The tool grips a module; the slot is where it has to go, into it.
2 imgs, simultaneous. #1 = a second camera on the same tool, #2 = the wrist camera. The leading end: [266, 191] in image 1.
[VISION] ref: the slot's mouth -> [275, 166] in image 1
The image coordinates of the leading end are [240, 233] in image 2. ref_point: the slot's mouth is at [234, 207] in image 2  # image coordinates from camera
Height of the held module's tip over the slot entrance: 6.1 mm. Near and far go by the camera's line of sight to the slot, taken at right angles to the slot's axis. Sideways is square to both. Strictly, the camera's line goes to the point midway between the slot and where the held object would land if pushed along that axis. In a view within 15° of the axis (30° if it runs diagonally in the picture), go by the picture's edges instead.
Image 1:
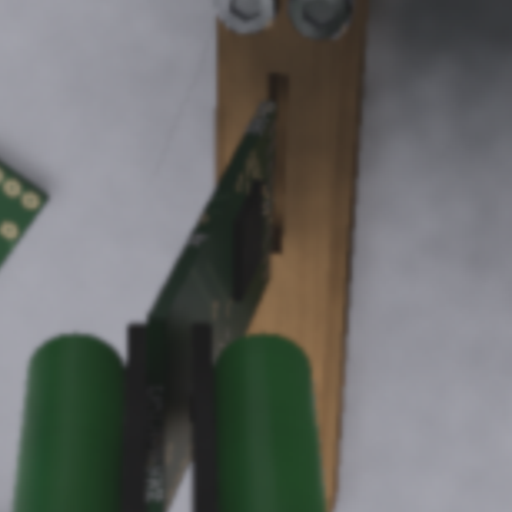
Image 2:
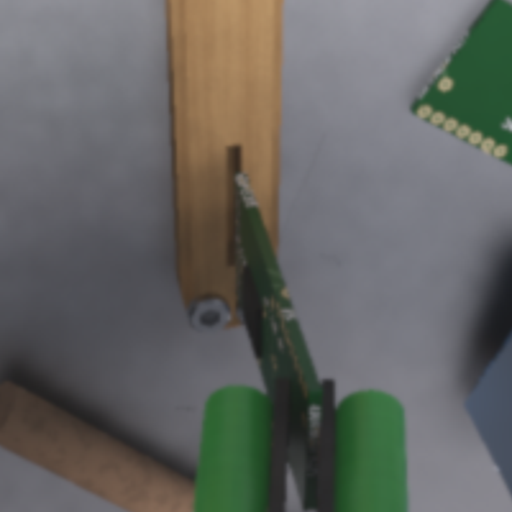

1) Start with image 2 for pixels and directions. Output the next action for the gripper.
It's lined up and straight, so slide it straight in.
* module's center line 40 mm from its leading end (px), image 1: [169, 393]
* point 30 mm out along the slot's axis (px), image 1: [210, 303]
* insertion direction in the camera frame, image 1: [0.24, -0.54, 0.81]
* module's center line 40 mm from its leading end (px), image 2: [304, 427]
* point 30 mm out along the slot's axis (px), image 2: [277, 342]
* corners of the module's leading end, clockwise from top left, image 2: [234, 172], [246, 171], [245, 289], [235, 290]
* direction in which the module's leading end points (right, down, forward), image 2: [-0.22, -0.69, 0.69]
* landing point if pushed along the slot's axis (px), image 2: [232, 207]
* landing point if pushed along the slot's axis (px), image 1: [278, 166]
